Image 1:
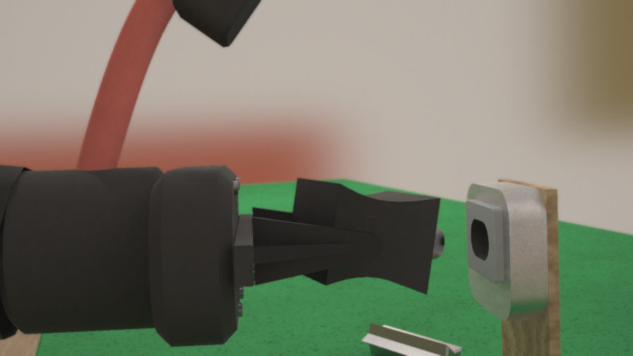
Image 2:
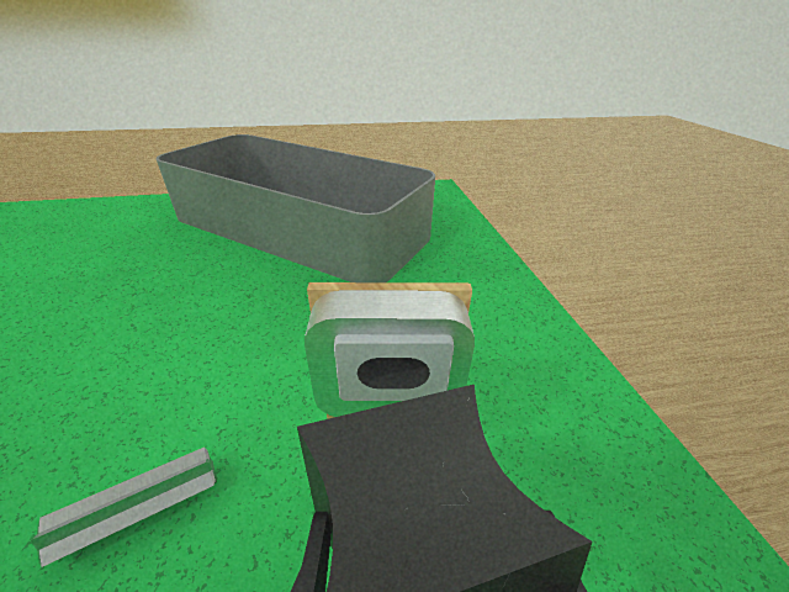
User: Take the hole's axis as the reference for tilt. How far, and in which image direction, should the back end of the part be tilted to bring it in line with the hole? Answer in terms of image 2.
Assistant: 15° to the left
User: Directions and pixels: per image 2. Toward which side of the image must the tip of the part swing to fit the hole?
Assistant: Right
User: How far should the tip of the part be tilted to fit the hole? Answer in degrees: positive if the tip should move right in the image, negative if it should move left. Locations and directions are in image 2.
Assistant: +15°
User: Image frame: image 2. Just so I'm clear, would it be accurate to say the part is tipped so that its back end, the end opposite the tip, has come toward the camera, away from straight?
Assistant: Yes
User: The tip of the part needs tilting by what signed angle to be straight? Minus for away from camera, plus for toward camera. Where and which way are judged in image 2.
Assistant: +12°
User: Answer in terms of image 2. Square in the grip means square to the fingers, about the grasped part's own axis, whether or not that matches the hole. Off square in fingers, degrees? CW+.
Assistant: -2°
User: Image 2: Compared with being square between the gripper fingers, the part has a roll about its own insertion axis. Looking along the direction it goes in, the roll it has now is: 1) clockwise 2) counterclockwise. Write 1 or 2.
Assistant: 2
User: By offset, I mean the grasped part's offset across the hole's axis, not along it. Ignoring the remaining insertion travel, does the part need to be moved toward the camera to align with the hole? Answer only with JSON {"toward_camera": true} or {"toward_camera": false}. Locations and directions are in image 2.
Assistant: {"toward_camera": true}
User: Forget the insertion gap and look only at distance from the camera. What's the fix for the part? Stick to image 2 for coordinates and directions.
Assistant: Move it toward the camera.
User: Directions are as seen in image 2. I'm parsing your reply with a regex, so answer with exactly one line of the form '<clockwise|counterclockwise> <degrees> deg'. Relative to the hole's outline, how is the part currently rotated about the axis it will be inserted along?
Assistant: counterclockwise 2 deg
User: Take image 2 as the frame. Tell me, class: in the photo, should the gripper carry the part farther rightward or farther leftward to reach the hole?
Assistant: It should carry it farther rightward.
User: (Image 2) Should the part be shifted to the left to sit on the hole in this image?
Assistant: No
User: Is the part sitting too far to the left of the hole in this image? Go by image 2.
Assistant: Yes
